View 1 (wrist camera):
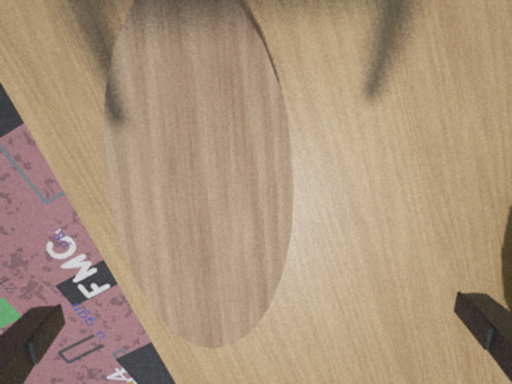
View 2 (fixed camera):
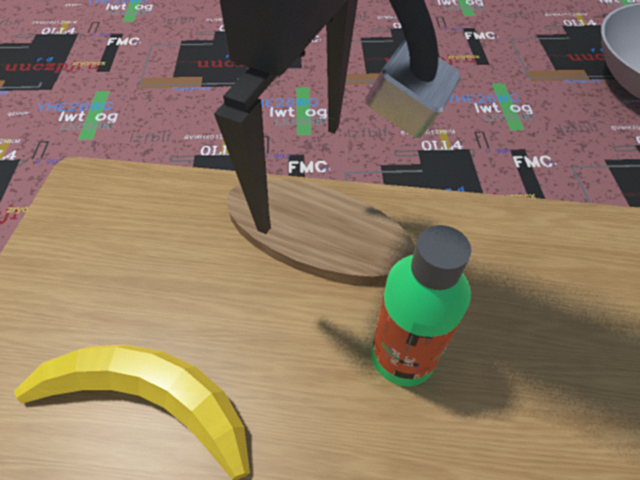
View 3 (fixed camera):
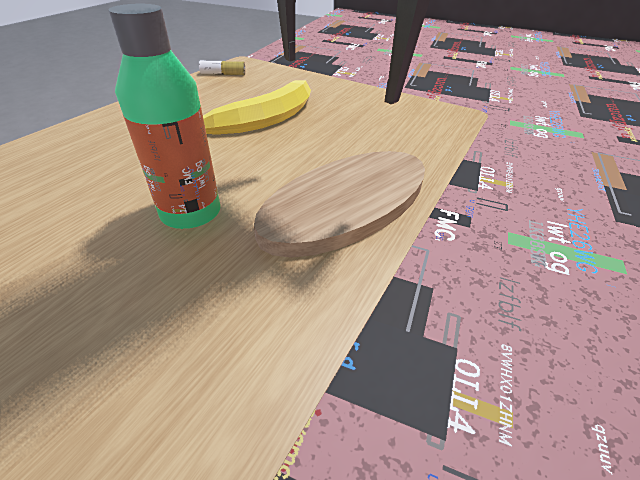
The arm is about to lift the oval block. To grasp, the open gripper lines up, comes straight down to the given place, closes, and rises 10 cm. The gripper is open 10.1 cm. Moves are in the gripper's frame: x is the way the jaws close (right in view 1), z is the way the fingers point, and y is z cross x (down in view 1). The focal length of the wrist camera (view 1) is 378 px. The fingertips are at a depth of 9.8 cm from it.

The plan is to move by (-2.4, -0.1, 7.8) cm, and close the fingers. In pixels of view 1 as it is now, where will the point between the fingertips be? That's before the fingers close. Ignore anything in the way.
(201, 196)

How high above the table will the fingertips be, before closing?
1.9 cm

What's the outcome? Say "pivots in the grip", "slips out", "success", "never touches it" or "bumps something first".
never touches it

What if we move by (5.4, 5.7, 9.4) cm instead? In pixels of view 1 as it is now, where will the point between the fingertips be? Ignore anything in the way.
(355, 282)

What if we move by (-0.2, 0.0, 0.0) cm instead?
(252, 307)

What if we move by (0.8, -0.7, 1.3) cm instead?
(285, 256)

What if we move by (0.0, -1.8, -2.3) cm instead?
(262, 304)

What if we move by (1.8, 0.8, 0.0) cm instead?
(328, 330)

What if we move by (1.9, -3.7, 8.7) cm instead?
(294, 111)
